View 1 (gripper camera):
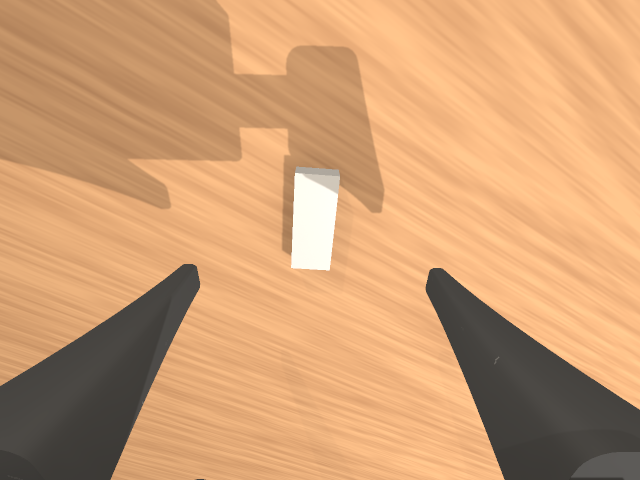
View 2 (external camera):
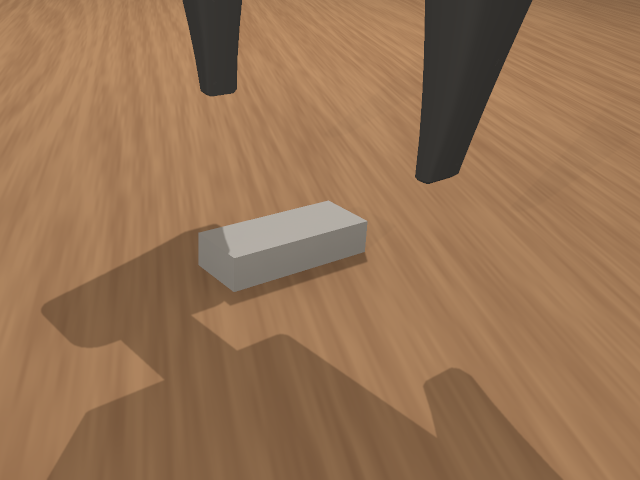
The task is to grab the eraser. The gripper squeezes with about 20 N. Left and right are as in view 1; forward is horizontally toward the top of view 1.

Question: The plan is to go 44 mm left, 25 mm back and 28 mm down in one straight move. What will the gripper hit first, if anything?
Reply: Nothing
